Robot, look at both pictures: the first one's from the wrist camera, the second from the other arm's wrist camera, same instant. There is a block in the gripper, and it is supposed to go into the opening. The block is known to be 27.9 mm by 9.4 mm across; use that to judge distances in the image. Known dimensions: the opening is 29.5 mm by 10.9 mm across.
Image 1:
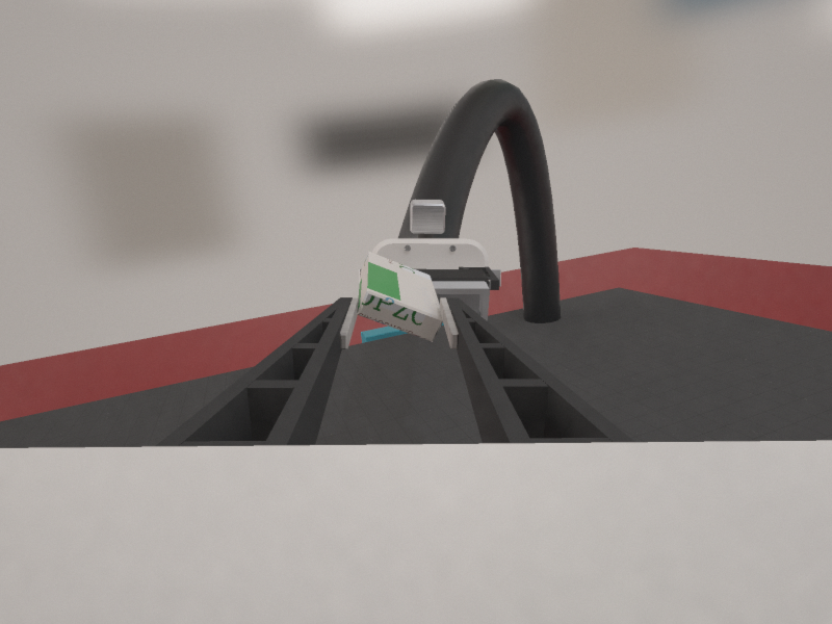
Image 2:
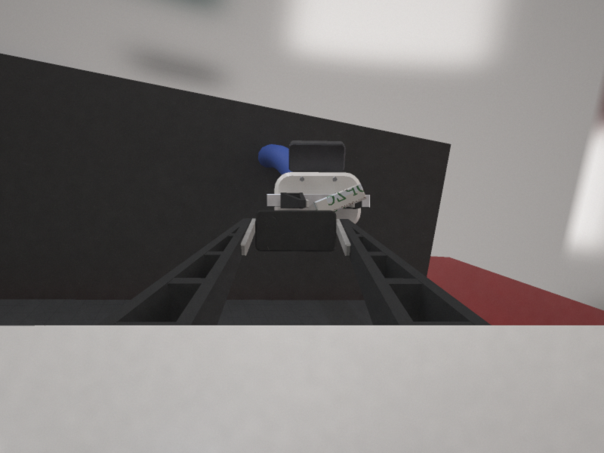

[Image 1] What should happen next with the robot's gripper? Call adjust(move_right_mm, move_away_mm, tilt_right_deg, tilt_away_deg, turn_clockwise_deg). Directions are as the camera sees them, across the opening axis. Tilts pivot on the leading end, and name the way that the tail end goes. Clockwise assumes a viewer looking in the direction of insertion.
adjust(22.0, 20.5, -3, 0, -23)
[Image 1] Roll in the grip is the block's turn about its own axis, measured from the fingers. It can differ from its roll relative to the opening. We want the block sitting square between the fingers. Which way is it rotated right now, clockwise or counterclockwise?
Right now it's rotated clockwise, by 23°.
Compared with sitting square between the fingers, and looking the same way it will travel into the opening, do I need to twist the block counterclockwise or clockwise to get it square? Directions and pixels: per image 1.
counterclockwise
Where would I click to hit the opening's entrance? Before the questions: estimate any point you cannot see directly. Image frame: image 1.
(450, 305)
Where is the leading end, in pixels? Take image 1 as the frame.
(395, 272)
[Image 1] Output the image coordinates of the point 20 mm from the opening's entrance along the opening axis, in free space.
(455, 323)
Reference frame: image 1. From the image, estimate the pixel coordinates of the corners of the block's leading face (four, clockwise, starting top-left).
(369, 252), (427, 275), (419, 291), (362, 269)
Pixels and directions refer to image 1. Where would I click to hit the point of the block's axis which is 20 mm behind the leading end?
(397, 289)
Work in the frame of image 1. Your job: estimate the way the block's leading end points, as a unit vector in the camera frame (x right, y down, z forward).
[-0.08, -0.39, 0.92]
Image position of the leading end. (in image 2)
(340, 200)
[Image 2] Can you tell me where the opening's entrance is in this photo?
(295, 230)
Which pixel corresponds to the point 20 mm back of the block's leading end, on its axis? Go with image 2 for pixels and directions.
(335, 203)
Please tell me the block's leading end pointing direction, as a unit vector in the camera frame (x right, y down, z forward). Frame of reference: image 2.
[0.07, -0.01, -1.00]
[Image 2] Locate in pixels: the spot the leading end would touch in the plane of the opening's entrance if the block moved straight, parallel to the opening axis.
(342, 199)
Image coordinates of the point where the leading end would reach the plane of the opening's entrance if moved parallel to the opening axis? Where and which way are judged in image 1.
(395, 269)
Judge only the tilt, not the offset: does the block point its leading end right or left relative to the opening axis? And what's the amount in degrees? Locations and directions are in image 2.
3° right
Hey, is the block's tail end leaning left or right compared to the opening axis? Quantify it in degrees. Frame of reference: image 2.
3° left
